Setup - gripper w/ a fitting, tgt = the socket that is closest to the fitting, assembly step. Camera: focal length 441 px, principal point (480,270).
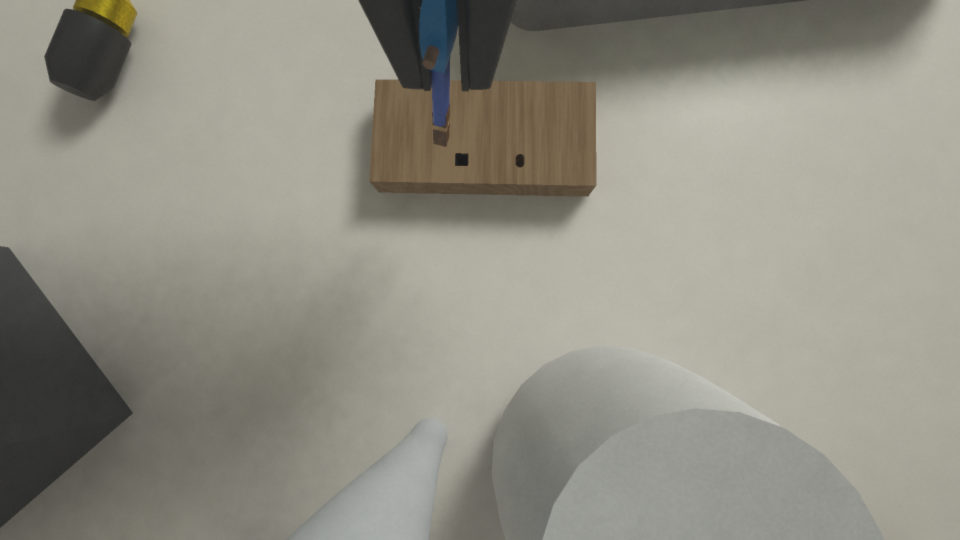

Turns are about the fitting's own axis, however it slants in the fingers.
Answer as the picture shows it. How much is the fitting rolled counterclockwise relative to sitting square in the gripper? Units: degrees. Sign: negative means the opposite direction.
-12
